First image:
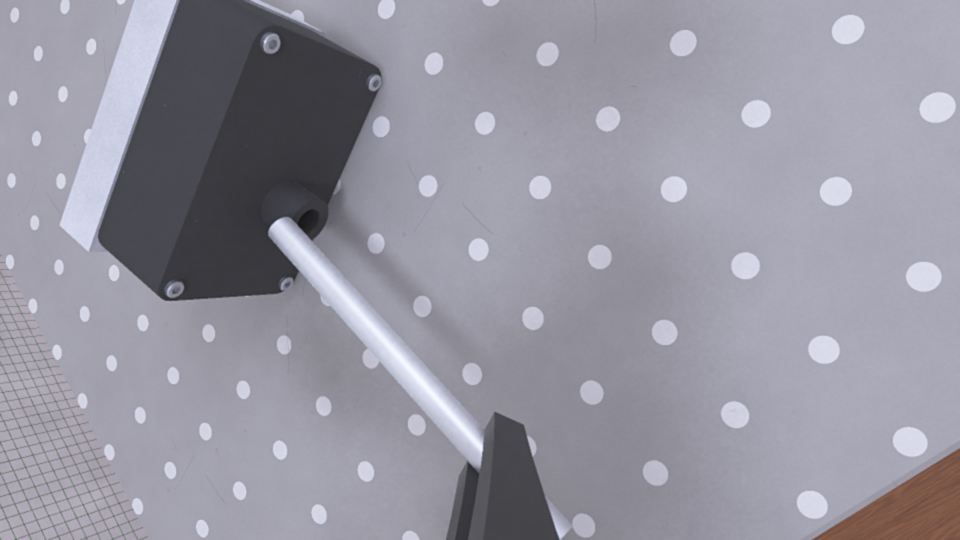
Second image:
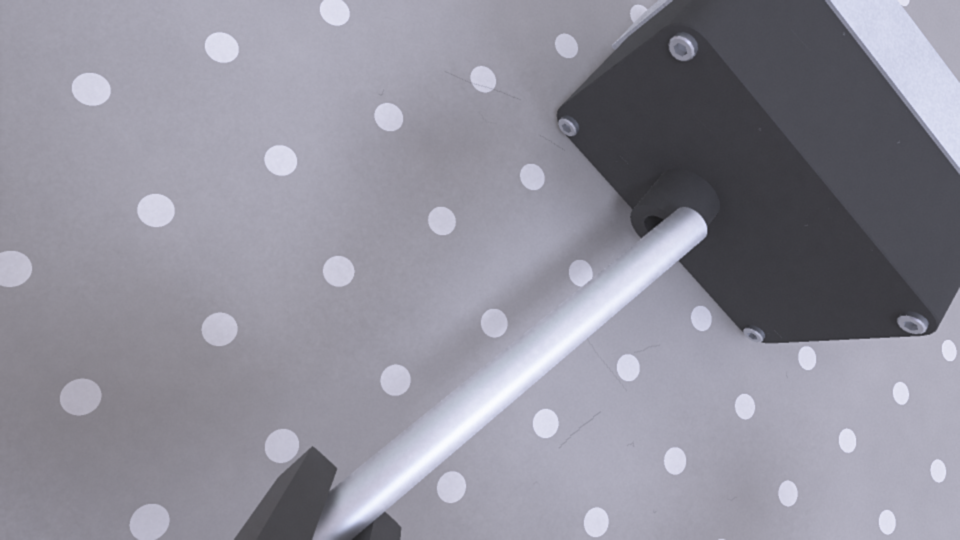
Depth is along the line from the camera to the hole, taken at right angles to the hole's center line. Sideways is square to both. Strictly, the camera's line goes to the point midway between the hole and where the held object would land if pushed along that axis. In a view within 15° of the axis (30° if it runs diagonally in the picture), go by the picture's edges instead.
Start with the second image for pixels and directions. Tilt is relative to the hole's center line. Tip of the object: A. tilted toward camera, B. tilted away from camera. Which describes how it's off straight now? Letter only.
B

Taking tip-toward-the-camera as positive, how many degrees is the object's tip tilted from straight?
-4 degrees

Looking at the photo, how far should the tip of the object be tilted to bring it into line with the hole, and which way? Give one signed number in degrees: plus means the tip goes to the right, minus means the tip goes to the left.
-10°

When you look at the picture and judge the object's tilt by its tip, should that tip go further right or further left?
The tip should go further left.

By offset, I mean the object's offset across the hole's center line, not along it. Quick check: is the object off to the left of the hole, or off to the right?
It's off to the right.

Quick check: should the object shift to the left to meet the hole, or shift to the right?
It should shift to the left.

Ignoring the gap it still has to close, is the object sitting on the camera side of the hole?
Yes
